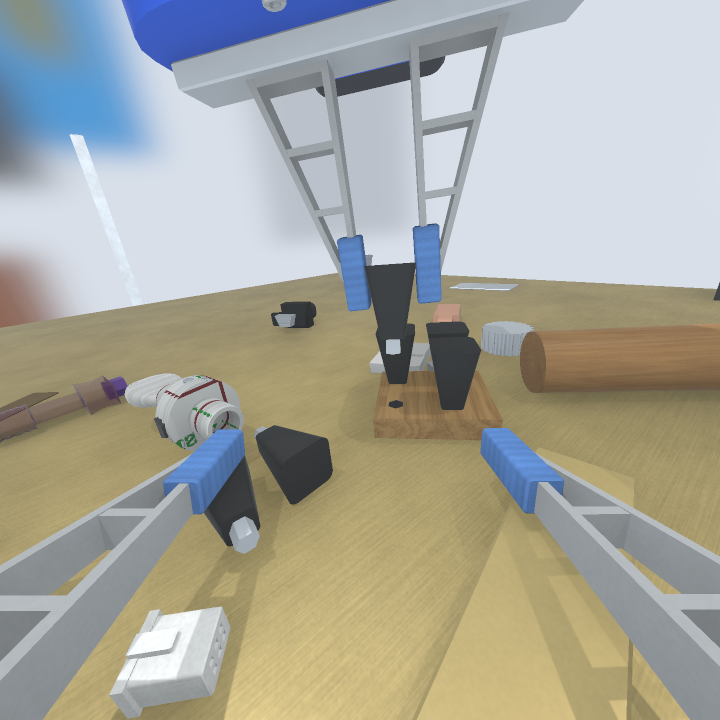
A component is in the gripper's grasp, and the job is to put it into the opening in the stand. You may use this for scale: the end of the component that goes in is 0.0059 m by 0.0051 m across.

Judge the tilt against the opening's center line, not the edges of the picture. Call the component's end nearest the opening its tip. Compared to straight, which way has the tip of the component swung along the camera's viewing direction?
Toward the camera
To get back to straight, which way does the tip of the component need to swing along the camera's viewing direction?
Away from the camera
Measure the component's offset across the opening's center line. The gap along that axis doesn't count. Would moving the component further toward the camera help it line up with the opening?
No
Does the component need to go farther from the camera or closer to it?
Farther from the camera, by 3.5 mm.
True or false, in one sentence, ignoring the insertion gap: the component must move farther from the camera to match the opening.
True, it must move farther from the camera.
